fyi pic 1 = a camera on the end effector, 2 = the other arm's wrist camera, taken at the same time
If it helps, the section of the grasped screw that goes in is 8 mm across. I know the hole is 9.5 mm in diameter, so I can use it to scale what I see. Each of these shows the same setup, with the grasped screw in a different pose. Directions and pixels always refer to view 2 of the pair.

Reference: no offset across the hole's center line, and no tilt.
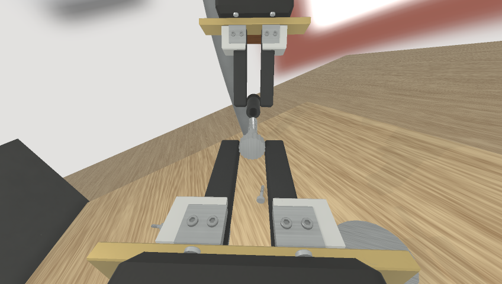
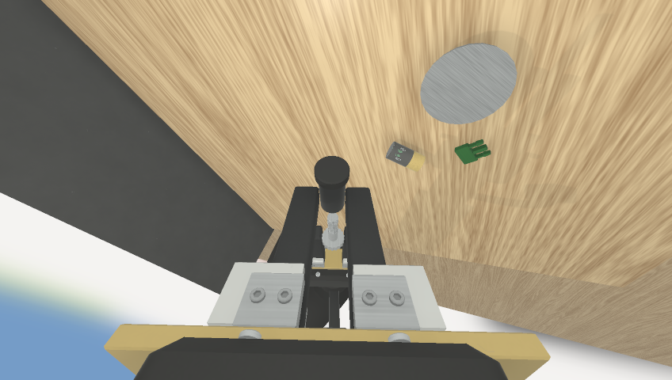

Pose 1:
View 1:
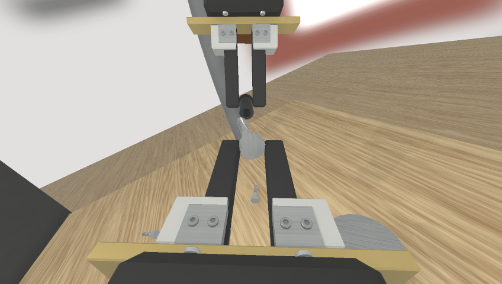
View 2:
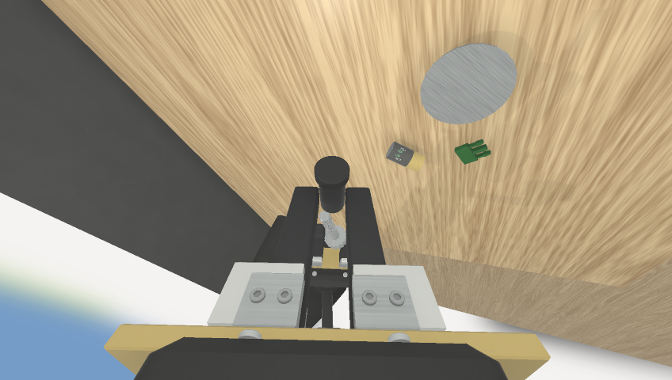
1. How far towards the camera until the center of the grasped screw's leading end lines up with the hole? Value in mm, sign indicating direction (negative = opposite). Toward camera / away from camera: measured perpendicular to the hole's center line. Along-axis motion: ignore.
0
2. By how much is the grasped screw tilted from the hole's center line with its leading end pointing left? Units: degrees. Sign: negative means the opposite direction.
11
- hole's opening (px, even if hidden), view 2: [332, 202]
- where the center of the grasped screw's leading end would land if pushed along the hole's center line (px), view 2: [322, 202]
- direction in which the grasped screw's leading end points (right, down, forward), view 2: [-0.20, -0.53, -0.83]
